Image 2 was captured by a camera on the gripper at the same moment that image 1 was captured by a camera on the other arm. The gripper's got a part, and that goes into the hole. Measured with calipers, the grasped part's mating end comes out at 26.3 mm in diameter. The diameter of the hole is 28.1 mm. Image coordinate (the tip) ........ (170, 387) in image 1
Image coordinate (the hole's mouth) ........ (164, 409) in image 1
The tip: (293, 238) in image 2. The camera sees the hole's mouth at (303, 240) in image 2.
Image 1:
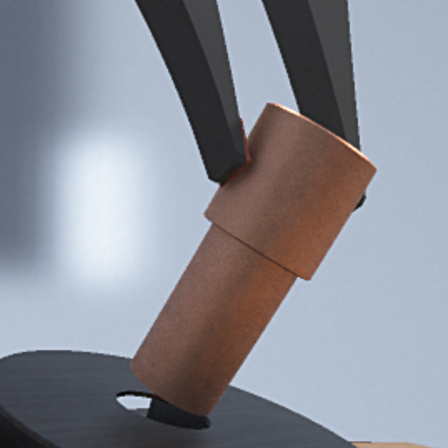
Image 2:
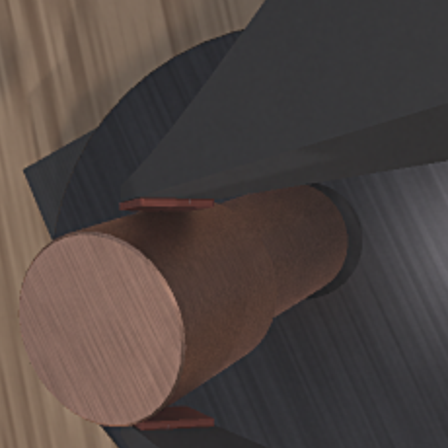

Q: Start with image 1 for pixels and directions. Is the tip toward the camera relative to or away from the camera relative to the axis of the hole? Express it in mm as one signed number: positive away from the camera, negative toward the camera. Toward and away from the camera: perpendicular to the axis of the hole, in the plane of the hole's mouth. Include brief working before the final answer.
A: Image 1: tip at (170, 387), hole at (164, 409)
Image 2: tip at (293, 238), hole at (303, 240)
Let g be the gap along the axis, d the offset away from image 1's camera, and s the offset to the right in image 1
s ≈ 0.0 mm
In image 1 it looks 6.5 mm out along the axis: 0.97 g + 0.26 d = 6.5
In image 2 it looks 2.3 mm out along the axis: 0.21 g - 0.84 d + 0.49 s = 2.3
Solving: g = 7.0 mm, d = -1.0 mm
Answer: -1.0
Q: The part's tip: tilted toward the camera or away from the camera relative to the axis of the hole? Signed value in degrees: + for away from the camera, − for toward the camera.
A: 4
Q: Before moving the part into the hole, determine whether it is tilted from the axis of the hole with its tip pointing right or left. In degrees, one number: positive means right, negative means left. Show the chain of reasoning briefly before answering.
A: Tip at (170, 387)
50 mm back along its center line: (265, 232)
If it were straight, that would be at (219, 212)
The difference has a component of 49.0 px right
At about 3.82 px/mm, that's 49.0 / 3.82 = 12.8 mm
Its back end leans asin(12.8 / 50) = 15° that way, so its tip points left
Answer: -15
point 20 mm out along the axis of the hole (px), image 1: (183, 342)
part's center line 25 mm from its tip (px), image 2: (246, 260)
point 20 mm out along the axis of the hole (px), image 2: (284, 240)
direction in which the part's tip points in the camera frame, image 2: [0.53, -0.21, 0.82]
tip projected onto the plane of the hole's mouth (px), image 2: (299, 238)
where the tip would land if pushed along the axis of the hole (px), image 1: (163, 410)
